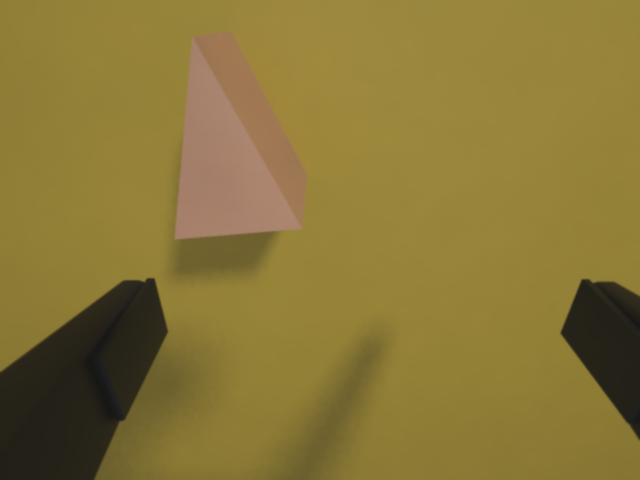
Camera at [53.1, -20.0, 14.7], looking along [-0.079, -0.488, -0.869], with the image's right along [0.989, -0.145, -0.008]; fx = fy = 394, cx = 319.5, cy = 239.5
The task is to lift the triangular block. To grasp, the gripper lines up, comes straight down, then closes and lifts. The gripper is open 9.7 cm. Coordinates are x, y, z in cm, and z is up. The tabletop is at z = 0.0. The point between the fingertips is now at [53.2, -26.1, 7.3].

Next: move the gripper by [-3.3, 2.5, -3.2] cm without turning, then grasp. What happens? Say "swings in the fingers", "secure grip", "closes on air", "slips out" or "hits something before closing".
secure grip

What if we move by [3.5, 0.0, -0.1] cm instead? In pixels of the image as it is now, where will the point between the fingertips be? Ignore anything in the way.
[512, 286]

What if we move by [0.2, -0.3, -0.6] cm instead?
[370, 297]

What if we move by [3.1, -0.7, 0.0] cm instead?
[497, 314]

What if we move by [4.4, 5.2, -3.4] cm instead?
[517, 25]

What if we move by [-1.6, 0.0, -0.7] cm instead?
[302, 294]
